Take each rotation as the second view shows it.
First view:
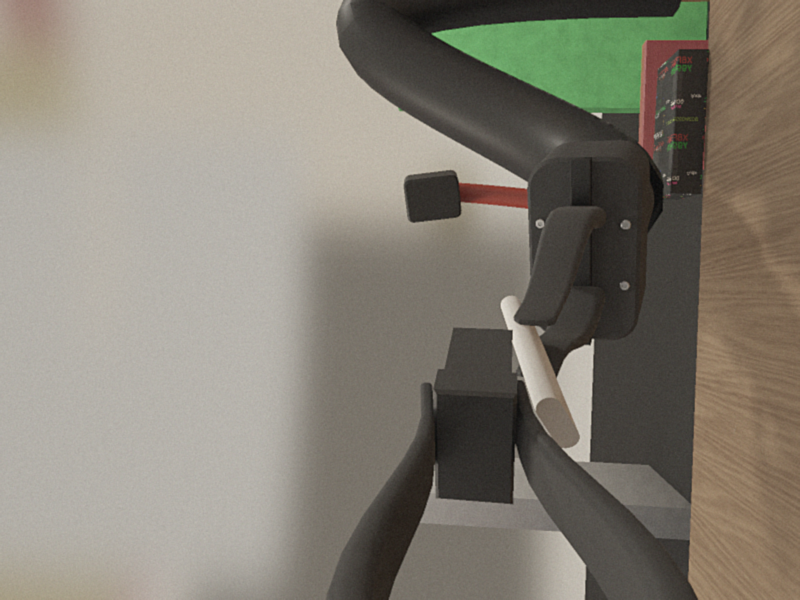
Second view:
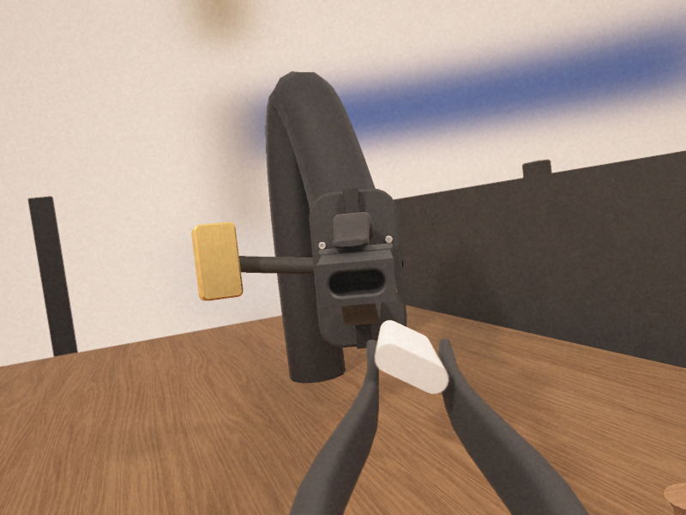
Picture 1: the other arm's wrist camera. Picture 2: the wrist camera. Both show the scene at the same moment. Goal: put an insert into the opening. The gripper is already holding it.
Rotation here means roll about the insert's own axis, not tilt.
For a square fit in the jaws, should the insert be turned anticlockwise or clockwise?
anticlockwise

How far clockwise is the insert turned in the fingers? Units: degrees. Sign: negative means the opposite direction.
+26

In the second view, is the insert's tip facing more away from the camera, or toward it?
away
